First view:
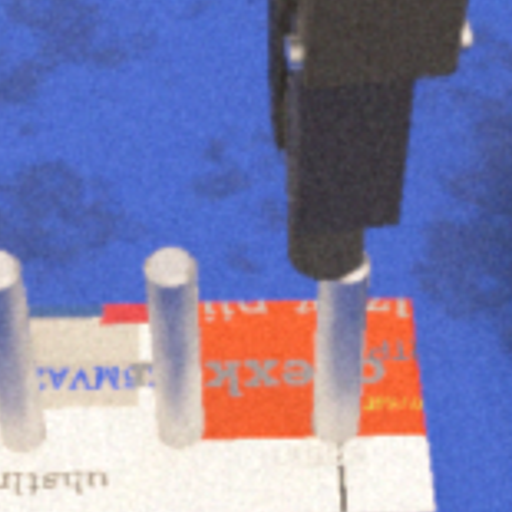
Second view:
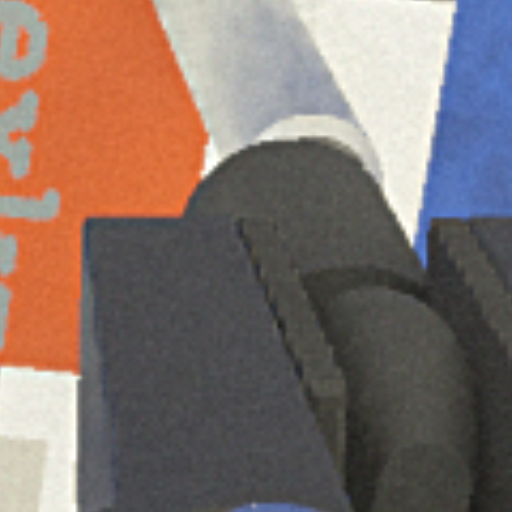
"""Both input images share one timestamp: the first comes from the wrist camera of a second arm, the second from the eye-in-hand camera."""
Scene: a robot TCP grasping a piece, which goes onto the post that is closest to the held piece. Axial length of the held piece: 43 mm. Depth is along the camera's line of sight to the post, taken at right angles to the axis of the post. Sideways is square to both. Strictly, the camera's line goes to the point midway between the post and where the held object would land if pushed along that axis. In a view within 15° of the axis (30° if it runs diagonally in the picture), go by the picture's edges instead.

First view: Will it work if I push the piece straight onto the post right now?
Not yet. Shift the piece 3.5 mm right and 0.9 mm towards the camera. Then slide it straight on.
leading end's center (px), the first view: [325, 253]
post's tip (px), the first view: [345, 259]
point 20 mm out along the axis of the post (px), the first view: [349, 177]
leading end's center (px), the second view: [285, 240]
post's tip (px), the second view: [312, 189]
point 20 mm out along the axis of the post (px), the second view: [370, 306]
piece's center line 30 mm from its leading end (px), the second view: [370, 432]
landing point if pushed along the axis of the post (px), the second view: [284, 239]
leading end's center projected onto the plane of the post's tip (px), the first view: [325, 254]
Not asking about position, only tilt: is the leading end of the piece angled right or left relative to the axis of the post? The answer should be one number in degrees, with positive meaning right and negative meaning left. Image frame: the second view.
0
